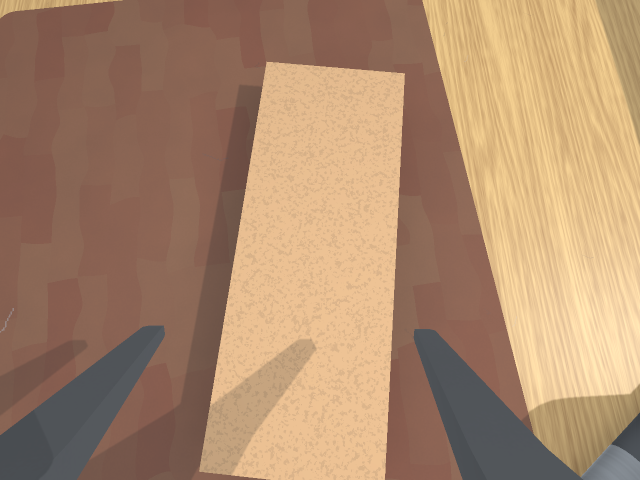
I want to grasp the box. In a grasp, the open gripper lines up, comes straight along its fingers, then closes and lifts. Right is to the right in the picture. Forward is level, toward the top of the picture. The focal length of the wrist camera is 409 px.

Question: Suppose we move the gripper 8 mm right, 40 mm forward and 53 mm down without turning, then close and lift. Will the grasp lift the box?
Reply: Yes.

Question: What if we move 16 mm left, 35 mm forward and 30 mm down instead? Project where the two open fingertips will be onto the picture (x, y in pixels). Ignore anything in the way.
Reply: (161, 250) and (354, 252)

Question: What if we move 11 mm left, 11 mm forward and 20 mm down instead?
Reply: (157, 305) and (370, 308)

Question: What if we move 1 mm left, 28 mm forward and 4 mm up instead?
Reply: (165, 244) and (407, 247)

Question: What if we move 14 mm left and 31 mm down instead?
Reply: (158, 336) and (362, 338)

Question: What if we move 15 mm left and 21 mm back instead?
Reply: (109, 399) and (370, 403)

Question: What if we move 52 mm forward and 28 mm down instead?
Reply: (201, 211) and (391, 213)
